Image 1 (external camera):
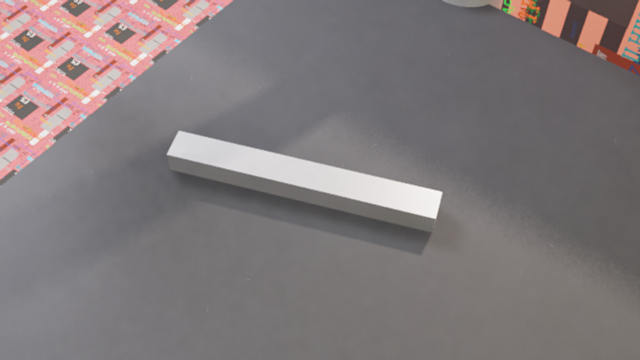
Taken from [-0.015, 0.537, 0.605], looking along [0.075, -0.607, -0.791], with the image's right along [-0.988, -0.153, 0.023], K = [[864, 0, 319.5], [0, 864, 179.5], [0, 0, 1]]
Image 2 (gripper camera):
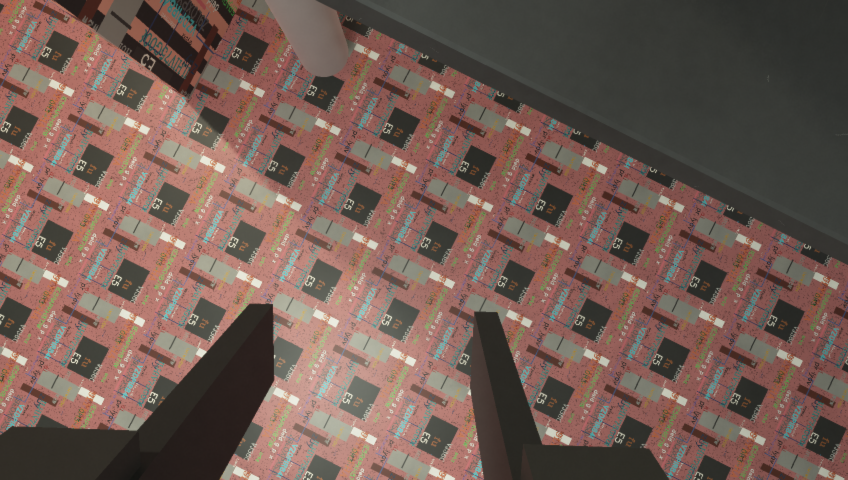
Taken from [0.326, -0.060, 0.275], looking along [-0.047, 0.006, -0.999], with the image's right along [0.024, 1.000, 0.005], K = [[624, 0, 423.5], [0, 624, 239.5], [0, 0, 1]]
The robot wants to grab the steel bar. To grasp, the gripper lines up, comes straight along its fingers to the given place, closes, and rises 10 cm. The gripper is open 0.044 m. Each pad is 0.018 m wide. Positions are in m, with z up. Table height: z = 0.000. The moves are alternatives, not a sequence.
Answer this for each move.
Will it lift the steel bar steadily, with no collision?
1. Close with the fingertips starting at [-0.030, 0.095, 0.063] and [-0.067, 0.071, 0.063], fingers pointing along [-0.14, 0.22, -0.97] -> No
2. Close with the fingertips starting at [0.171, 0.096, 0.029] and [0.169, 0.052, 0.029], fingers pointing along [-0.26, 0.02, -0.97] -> No
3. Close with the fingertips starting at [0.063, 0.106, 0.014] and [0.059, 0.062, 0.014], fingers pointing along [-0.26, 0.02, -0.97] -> Yes
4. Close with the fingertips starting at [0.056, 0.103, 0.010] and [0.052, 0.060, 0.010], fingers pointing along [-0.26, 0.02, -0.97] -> Yes
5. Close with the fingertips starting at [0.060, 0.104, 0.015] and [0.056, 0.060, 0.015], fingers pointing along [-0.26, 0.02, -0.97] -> Yes
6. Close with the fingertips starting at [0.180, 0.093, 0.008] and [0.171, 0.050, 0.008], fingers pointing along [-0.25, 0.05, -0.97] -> No
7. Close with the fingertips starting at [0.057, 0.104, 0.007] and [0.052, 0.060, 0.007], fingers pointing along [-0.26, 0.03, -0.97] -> Yes
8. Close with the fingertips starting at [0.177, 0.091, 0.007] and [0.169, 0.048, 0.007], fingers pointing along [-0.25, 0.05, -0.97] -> No
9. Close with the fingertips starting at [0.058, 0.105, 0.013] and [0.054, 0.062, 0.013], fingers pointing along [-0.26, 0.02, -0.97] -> Yes
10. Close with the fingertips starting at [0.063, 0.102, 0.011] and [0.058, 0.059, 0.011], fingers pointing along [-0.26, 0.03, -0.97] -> Yes
